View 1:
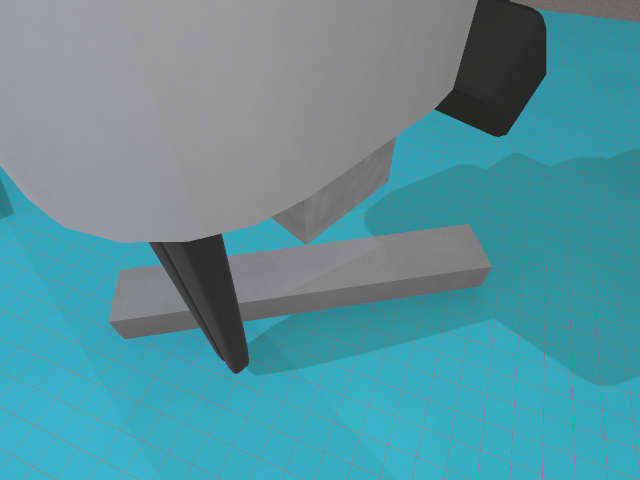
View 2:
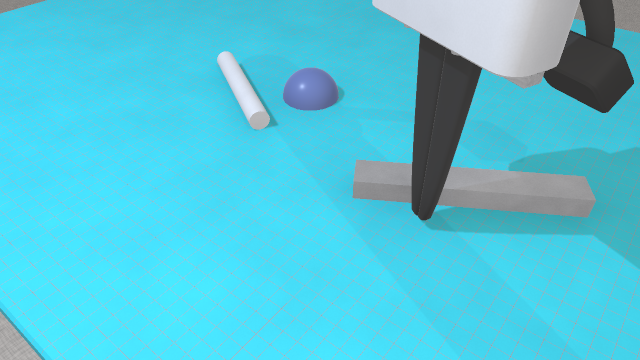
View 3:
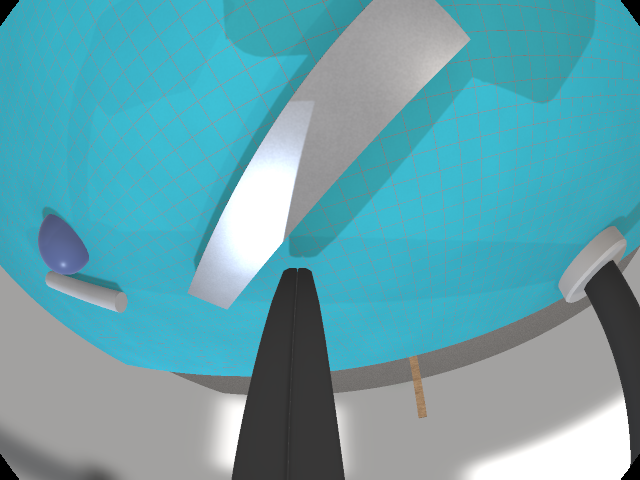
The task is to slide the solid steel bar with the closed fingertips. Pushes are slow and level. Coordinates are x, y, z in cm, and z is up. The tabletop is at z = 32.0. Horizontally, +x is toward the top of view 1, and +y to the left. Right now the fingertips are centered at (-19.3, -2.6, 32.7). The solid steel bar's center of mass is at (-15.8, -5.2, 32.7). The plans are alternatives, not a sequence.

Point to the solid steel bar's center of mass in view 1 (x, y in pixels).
(306, 278)

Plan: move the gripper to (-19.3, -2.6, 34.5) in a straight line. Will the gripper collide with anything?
No

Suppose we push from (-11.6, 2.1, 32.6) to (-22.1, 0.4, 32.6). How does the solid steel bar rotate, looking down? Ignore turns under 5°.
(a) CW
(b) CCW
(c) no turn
b

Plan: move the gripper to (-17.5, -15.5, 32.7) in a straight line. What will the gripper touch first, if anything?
Nothing

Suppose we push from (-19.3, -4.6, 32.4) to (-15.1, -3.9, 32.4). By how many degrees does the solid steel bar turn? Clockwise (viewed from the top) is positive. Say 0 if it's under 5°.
22

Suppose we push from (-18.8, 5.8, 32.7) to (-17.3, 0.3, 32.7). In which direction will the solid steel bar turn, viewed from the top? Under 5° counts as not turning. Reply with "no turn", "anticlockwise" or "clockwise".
no turn

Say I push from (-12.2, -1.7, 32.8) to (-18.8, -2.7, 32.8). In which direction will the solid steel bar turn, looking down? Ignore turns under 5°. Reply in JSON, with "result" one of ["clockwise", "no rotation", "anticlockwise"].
{"result": "anticlockwise"}

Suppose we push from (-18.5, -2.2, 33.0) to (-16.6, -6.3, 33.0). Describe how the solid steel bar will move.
It slides along with almost no turn.

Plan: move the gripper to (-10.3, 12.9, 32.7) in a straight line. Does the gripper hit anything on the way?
Yes.

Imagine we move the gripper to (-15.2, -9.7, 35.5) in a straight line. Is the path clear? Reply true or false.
true
